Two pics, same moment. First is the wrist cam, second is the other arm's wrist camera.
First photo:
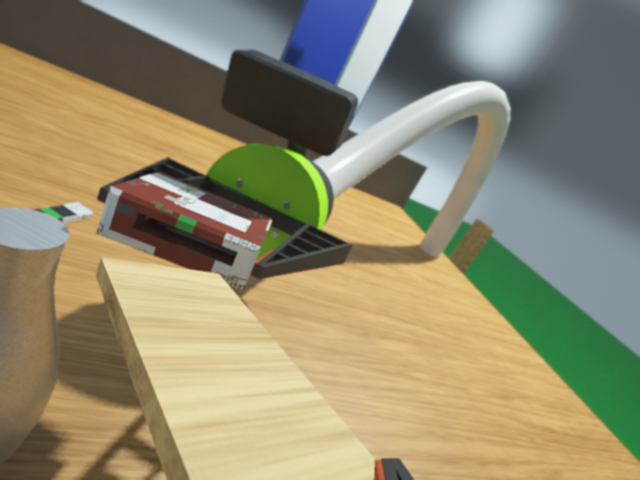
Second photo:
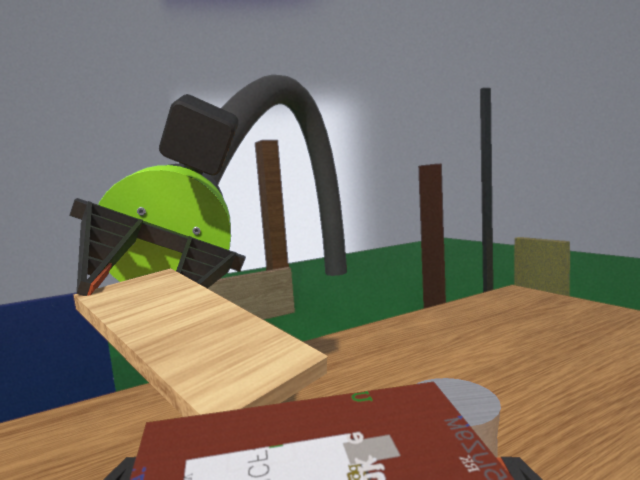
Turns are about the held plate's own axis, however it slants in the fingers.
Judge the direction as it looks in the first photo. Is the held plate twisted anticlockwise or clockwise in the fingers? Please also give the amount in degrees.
clockwise, 28 degrees
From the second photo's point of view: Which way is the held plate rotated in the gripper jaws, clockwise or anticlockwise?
anticlockwise
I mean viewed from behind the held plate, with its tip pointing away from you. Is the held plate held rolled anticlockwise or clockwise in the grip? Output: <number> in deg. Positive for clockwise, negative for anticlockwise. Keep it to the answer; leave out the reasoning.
28
